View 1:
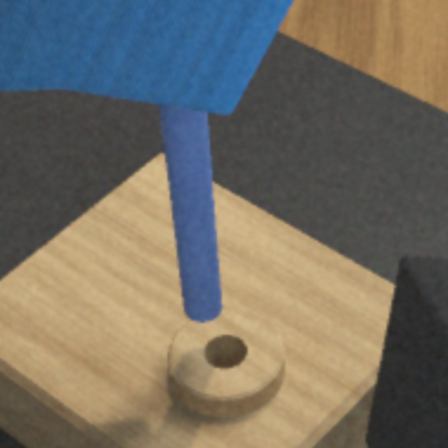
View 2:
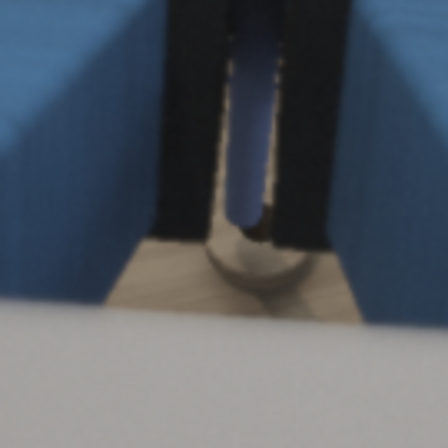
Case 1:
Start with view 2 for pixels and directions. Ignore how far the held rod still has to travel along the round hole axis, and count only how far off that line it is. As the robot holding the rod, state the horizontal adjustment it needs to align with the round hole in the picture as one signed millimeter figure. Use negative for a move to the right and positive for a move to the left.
-2 mm
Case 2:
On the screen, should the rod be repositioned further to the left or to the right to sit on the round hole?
It should be repositioned further to the right.
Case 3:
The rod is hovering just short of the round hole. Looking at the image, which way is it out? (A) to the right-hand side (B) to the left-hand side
B
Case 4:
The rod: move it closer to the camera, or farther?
Farther
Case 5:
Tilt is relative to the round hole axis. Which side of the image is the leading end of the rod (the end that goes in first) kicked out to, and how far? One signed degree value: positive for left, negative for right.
2°
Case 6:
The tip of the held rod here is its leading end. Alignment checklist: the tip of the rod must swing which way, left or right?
right
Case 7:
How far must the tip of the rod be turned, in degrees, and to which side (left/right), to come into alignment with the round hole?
2 degrees, right
